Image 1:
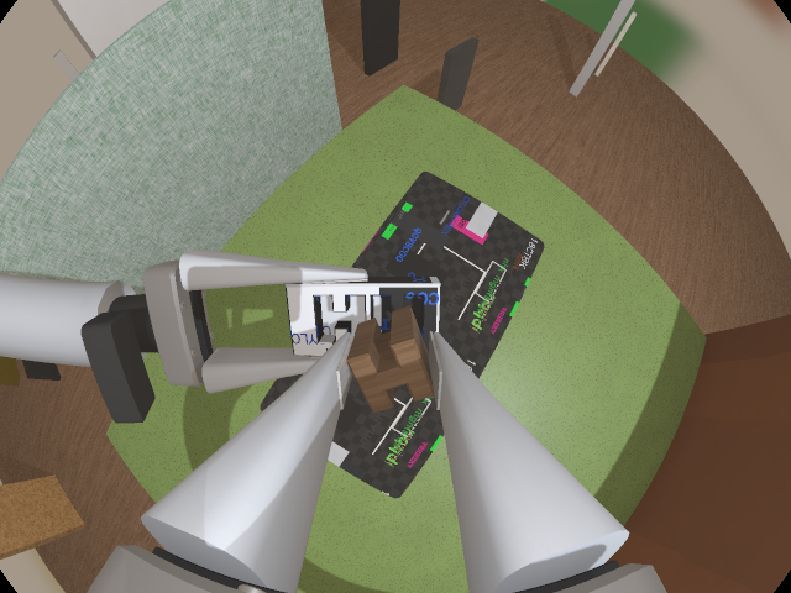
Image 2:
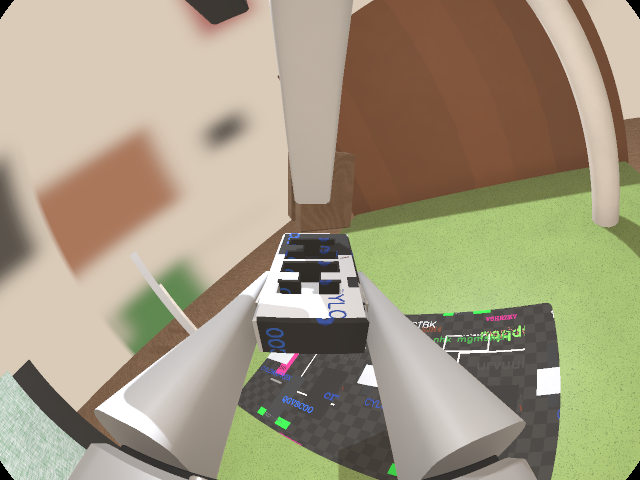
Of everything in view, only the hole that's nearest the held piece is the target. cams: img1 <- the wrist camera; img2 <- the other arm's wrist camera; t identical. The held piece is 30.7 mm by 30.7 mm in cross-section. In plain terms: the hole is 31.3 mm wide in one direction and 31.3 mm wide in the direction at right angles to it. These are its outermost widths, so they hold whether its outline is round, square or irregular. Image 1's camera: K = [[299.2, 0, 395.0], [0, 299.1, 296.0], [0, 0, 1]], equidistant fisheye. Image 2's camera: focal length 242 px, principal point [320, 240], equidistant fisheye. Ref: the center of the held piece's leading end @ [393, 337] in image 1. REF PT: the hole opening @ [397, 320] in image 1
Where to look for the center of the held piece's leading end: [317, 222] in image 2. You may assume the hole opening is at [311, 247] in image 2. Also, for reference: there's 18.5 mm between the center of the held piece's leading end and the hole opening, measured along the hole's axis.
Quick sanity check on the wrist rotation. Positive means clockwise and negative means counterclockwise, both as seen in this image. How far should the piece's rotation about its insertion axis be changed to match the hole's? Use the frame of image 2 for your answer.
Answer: 20°
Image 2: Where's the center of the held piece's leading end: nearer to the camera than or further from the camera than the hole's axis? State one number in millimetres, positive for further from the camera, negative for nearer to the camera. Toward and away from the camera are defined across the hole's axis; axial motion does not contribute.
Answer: -2.0
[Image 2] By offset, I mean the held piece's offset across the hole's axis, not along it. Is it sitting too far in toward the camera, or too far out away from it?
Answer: Too far in toward the camera
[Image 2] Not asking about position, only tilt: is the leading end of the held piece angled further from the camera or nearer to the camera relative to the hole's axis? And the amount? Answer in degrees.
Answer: 0°
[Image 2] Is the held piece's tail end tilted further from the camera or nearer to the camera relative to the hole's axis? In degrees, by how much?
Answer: 0°
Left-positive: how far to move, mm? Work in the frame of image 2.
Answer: 3.7 mm
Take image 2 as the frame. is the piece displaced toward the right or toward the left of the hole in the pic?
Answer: toward the right
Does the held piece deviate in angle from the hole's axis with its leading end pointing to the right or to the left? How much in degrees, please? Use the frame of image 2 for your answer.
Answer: 2° left
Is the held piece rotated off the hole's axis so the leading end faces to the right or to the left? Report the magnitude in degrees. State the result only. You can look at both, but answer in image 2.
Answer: 2° left
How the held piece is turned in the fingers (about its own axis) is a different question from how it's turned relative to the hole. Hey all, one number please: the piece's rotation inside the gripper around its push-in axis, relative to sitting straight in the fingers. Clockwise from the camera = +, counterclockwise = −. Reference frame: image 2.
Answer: -20°
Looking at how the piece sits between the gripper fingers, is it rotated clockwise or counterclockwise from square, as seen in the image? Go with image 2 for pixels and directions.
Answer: Counterclockwise
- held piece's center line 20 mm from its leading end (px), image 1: [393, 354]
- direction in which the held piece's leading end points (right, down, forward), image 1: [0.01, -0.29, 0.96]
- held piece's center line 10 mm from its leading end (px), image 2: [317, 206]
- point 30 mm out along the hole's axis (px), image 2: [311, 203]
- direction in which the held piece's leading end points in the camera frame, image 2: [-0.03, 0.92, 0.40]
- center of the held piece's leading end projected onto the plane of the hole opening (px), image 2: [317, 248]
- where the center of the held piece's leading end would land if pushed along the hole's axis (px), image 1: [394, 326]
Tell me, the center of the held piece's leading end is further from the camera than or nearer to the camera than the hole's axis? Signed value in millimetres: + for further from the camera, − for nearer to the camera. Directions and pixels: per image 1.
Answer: 3.8
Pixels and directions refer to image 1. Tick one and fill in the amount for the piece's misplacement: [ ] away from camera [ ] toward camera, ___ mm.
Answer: Away from camera, 3.8 mm
